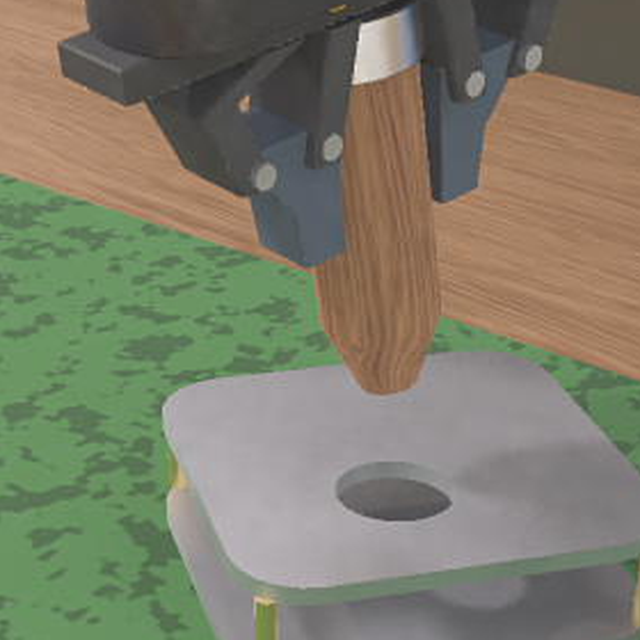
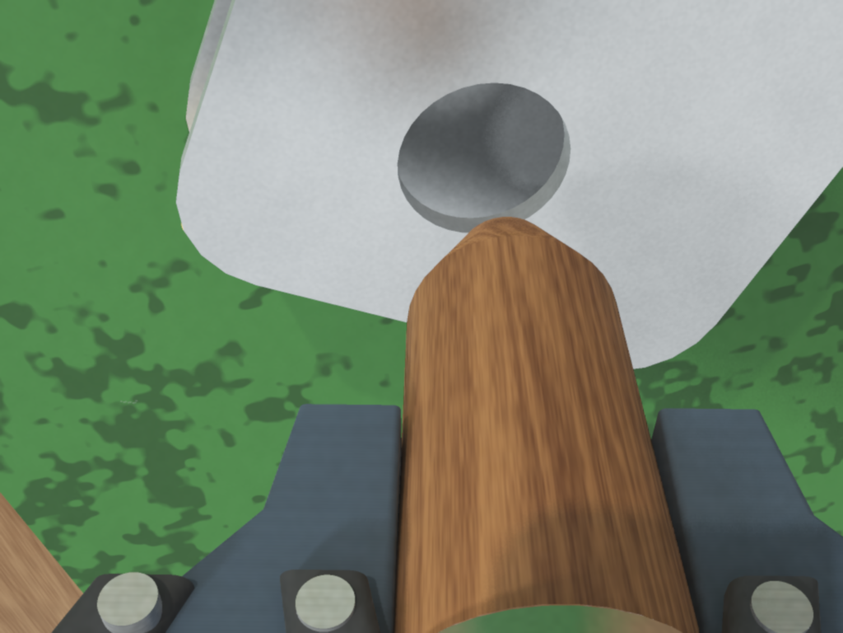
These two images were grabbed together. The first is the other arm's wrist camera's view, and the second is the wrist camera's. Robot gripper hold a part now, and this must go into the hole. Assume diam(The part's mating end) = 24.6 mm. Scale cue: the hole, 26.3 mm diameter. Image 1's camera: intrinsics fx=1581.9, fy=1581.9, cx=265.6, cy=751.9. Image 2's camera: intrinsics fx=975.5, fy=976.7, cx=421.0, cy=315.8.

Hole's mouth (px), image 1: (394, 490)
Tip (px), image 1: (388, 381)
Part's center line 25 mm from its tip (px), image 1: (374, 266)
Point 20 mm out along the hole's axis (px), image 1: (400, 406)
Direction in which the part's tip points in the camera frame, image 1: [0.16, 0.76, 0.63]
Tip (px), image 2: (505, 257)
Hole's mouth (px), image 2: (484, 162)
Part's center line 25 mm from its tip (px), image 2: (517, 383)
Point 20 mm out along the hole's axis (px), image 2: (509, 243)
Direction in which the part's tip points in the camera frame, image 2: [0.01, -0.59, 0.80]
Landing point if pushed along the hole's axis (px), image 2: (473, 151)
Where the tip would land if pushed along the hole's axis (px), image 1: (382, 489)

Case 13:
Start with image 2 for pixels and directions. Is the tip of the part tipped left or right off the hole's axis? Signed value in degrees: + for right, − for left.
6

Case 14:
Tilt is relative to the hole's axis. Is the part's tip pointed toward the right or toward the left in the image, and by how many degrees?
Toward the right, 6°

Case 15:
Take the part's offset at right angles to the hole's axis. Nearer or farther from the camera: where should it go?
farther

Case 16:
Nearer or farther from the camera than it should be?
nearer

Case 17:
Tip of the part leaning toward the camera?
No

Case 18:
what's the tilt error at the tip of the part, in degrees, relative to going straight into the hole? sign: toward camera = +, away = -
-7°

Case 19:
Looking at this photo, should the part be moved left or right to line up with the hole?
It should be moved right.

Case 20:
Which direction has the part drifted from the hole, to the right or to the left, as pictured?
It has drifted to the left.

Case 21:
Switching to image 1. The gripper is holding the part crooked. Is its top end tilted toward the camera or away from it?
toward
